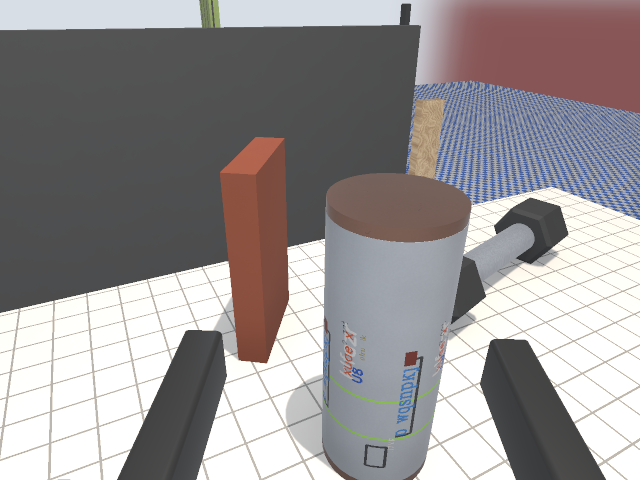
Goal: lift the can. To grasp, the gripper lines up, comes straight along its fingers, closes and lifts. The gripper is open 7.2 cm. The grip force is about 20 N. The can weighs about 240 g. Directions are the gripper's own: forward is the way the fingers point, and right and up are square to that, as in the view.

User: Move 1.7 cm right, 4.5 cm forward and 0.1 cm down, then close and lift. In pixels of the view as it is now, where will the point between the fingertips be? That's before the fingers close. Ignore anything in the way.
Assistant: [396, 274]

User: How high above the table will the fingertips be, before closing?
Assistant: 10.9 cm

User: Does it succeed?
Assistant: No

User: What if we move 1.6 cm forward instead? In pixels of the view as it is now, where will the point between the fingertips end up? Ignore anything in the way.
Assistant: [351, 320]

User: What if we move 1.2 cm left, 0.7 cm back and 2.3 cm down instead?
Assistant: [308, 433]

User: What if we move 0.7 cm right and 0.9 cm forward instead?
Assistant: [376, 335]

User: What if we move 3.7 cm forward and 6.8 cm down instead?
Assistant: [343, 416]

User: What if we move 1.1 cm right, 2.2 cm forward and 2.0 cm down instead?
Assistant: [381, 356]

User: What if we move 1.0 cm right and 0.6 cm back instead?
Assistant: [392, 372]

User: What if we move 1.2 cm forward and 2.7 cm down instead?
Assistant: [348, 392]
